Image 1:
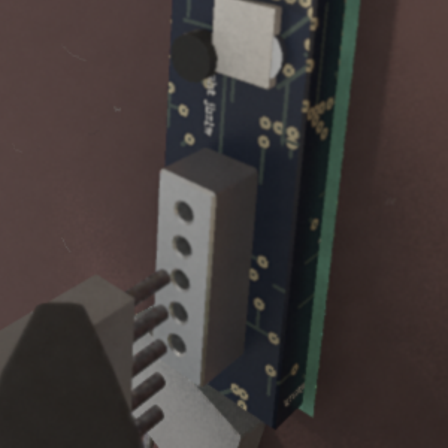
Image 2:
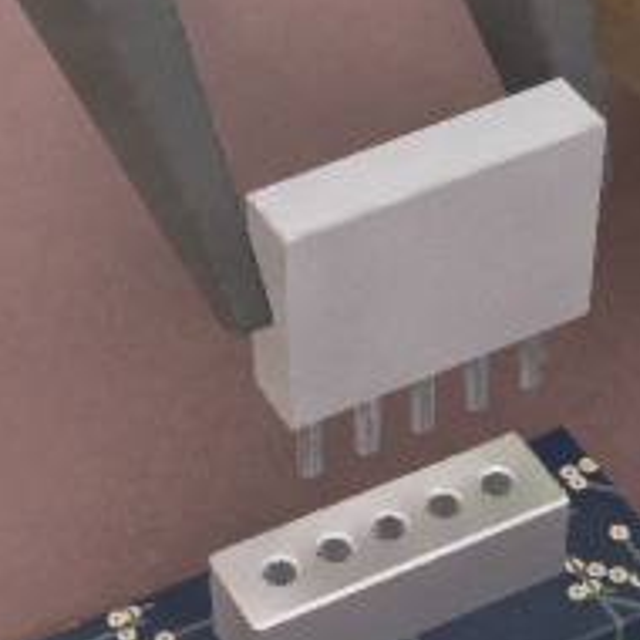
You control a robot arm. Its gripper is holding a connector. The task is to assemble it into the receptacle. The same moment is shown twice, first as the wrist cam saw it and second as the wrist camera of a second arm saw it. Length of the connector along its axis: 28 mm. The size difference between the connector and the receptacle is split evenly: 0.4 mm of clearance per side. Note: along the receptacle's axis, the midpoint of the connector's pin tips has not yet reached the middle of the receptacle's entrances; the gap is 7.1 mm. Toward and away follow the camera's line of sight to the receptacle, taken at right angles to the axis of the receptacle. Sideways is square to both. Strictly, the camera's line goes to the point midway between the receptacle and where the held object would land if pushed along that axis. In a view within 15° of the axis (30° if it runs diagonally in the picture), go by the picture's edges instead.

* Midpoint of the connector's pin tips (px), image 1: x=161, y=346
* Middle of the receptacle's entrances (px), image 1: x=180, y=280
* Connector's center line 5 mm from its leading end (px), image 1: x=134, y=366
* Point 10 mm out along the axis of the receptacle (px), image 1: x=128, y=314
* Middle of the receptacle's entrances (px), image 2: x=389, y=525
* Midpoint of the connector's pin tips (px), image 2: x=420, y=423
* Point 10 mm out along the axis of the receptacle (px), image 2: x=390, y=443
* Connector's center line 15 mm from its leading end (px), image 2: x=424, y=289
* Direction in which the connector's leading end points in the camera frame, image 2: [0.10, 0.66, 0.74]
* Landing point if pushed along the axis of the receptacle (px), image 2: x=419, y=482
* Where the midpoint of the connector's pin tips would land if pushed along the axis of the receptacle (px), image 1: x=196, y=320

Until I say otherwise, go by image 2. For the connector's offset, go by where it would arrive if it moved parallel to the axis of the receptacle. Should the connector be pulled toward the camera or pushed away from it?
pulled

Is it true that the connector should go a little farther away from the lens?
No
